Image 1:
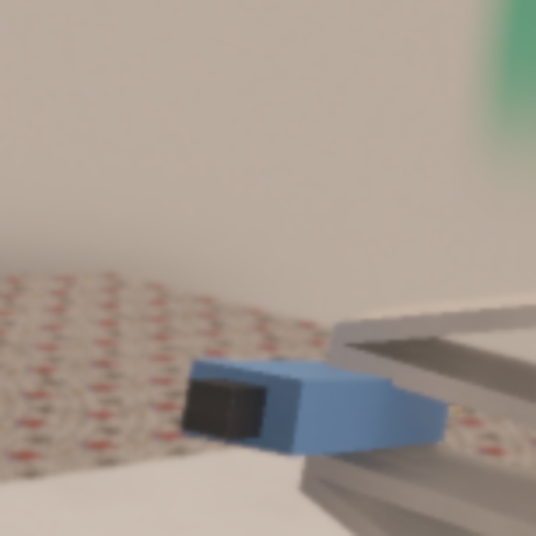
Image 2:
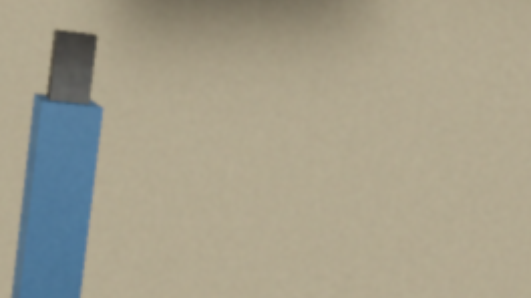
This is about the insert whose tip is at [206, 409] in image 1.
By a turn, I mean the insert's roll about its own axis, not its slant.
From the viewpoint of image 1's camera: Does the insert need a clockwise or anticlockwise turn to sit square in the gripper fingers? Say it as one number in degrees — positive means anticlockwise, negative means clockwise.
-6
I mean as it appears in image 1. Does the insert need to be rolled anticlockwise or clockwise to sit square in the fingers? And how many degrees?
6° clockwise
